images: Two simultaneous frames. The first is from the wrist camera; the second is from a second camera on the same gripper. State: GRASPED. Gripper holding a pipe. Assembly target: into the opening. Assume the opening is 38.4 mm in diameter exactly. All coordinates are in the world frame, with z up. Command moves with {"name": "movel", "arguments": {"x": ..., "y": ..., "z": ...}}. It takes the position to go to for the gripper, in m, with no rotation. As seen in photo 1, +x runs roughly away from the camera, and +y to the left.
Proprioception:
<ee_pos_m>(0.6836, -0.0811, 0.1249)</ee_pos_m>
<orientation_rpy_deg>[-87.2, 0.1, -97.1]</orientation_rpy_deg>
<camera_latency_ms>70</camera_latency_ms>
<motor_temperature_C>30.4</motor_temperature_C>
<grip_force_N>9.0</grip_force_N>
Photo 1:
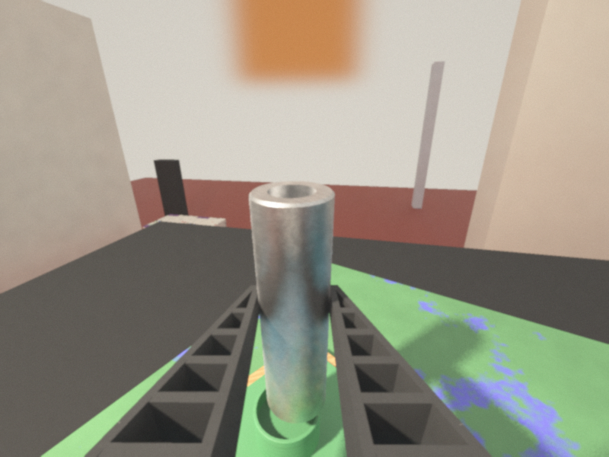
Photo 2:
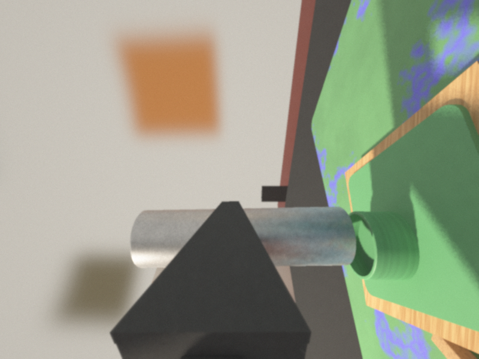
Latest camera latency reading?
70 ms

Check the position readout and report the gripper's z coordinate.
0.1249

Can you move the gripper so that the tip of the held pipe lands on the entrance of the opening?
{"name": "movel", "arguments": {"x": 0.6832, "y": -0.0749, "z": 0.1141}}

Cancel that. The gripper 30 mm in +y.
{"name": "movel", "arguments": {"x": 0.6836, "y": -0.0511, "z": 0.1249}}
